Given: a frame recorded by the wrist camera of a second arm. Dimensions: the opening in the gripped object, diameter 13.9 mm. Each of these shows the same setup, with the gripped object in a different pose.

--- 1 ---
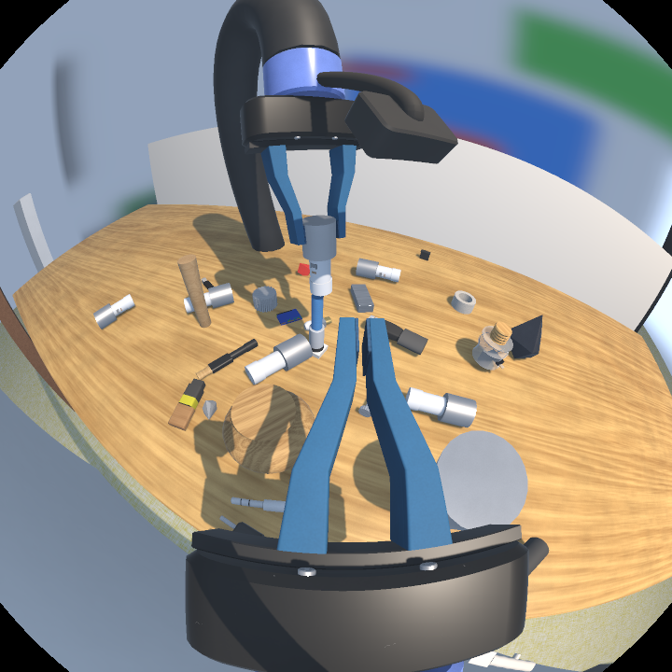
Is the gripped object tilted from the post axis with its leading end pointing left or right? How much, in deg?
Right, 4.0°
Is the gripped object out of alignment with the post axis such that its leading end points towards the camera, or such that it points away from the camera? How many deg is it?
Towards, 1.9°
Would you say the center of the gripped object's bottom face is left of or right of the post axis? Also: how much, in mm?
Right, 4 mm
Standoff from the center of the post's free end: 7 mm

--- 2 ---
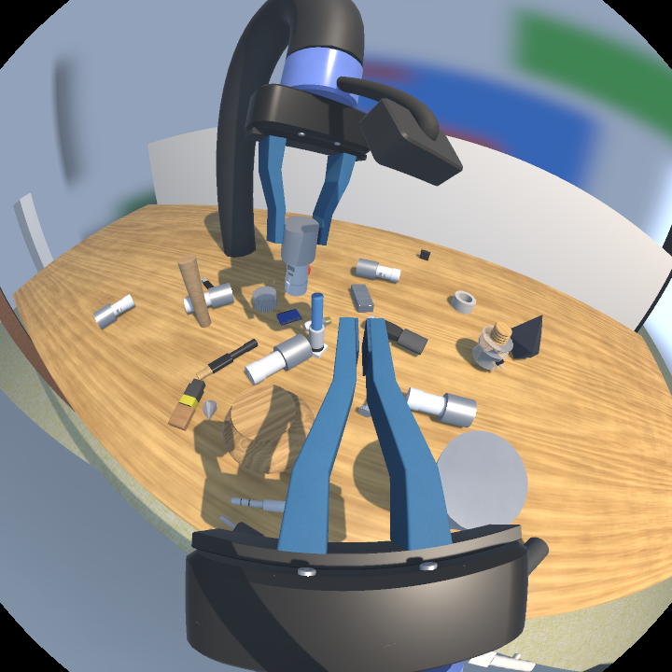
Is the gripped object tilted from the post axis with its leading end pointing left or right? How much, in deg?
Left, 4.3°
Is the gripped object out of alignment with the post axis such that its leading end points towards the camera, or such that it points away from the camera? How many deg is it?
Away, 7.6°
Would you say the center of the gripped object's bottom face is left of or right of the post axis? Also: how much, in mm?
Left, 22 mm
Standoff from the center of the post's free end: 8 mm

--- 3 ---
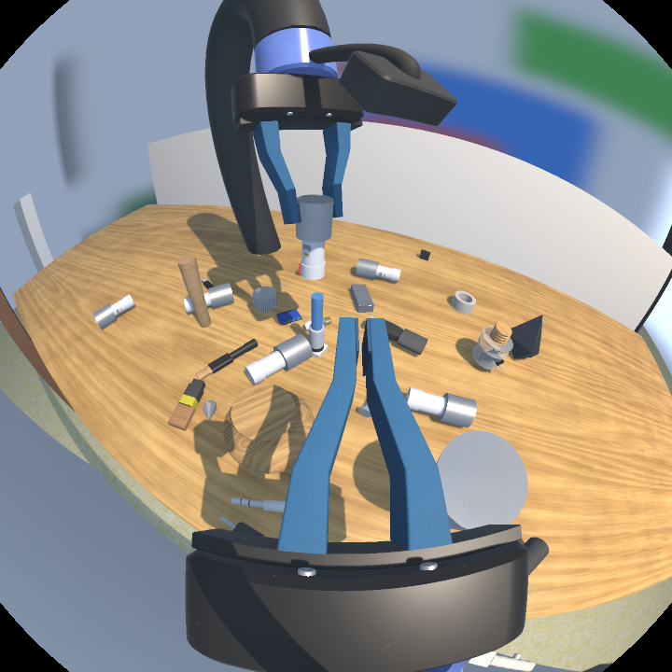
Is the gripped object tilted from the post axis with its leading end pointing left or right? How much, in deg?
0.0°
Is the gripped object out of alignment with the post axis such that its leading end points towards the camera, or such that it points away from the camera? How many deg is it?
0.0°
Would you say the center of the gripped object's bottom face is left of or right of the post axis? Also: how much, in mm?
Left, 5 mm
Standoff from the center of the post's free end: 28 mm

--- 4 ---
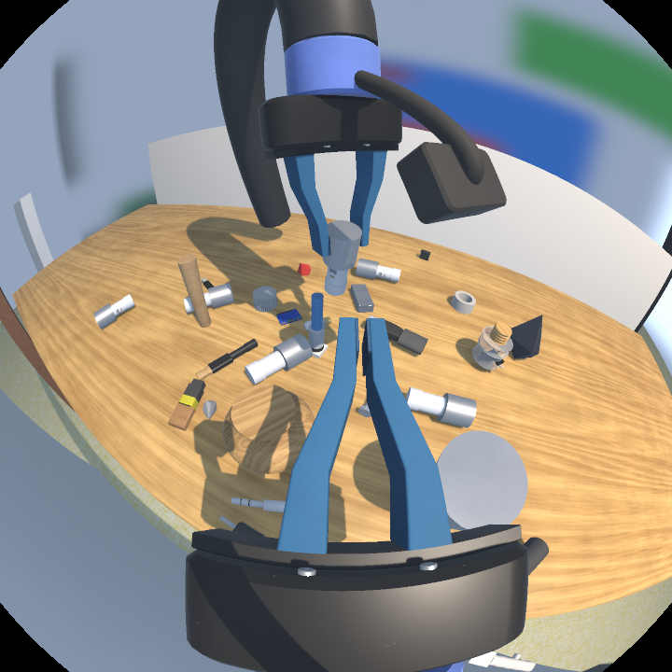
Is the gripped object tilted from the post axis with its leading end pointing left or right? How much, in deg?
Left, 2.4°
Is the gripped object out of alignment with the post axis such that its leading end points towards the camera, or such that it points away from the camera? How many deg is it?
Away, 13.3°
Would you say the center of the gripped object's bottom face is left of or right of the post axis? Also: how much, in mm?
Right, 18 mm
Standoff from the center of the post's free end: 4 mm

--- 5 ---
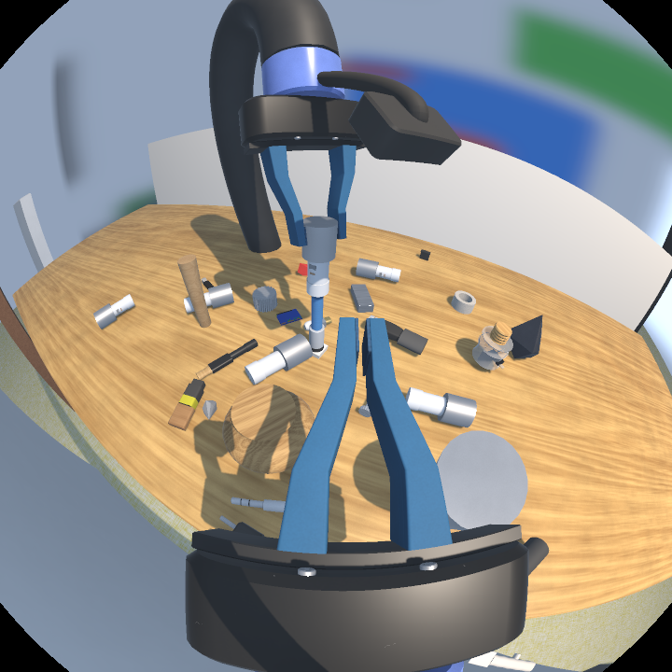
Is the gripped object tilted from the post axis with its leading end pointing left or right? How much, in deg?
0.0°
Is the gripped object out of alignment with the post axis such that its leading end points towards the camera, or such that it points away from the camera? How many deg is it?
0.0°
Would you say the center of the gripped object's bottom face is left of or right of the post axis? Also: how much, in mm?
0 mm
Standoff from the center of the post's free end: 7 mm

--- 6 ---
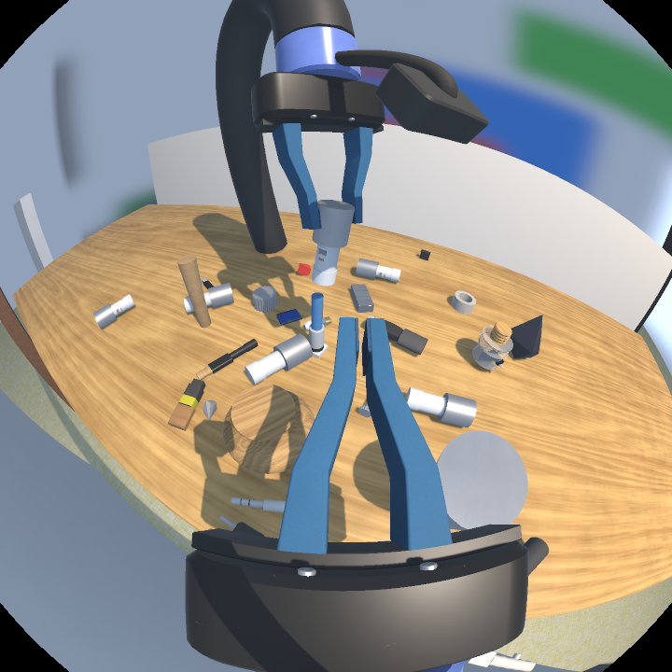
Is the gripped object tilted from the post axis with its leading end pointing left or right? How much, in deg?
Left, 5.9°
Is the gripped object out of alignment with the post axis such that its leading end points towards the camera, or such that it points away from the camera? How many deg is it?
Towards, 2.4°
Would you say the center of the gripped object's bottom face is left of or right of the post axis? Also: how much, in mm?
Right, 5 mm
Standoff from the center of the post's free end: 25 mm

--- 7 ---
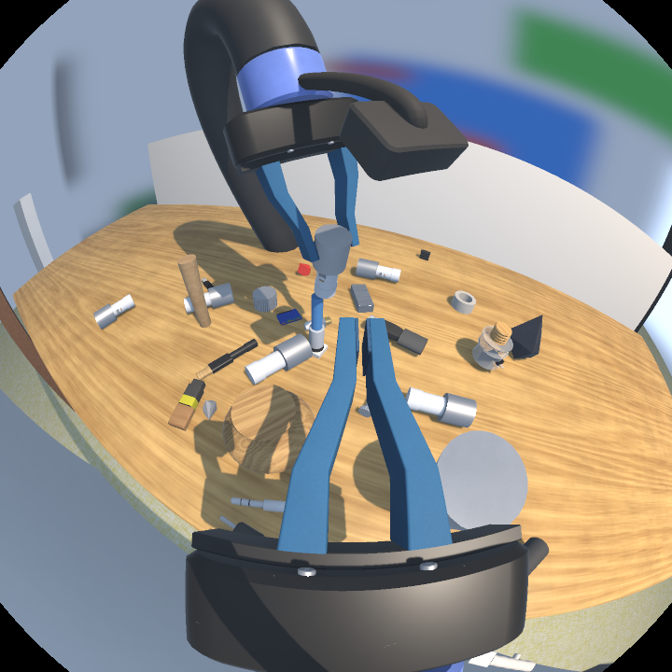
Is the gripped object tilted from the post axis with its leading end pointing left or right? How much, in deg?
Left, 3.6°
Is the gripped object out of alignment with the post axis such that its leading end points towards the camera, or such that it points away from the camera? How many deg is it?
Away, 16.8°
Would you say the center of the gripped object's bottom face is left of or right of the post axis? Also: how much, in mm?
Right, 8 mm
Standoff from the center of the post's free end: 4 mm

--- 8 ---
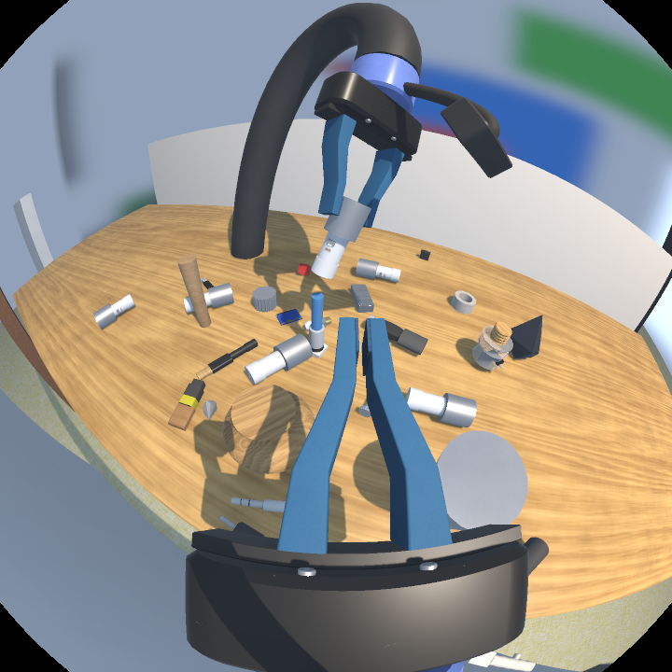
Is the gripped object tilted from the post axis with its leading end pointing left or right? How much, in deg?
Left, 20.6°
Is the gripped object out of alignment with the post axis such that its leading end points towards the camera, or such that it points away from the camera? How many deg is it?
Towards, 12.2°
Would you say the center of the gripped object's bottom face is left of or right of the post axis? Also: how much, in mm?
Right, 4 mm
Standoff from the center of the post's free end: 31 mm
